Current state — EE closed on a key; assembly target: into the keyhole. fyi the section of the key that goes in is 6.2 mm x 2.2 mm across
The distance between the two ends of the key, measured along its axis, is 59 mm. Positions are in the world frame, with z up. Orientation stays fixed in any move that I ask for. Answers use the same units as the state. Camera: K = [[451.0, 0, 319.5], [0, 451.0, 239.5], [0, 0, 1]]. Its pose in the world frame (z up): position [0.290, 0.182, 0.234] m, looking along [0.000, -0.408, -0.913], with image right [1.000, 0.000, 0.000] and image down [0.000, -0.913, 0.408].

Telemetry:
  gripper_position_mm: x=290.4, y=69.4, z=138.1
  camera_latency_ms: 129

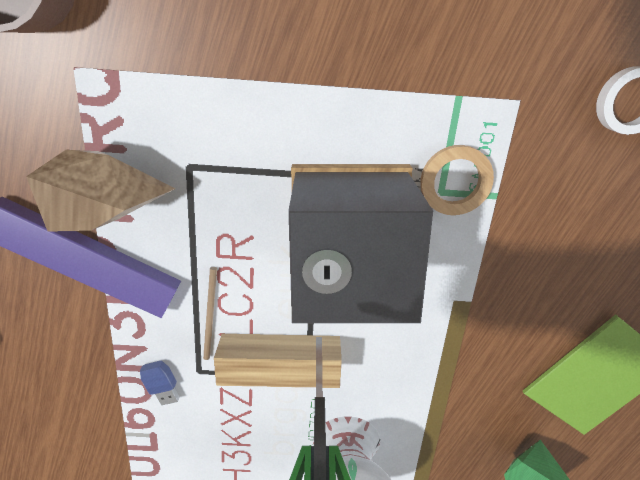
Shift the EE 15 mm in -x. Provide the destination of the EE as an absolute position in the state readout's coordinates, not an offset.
x=275.4, y=69.4, z=138.1
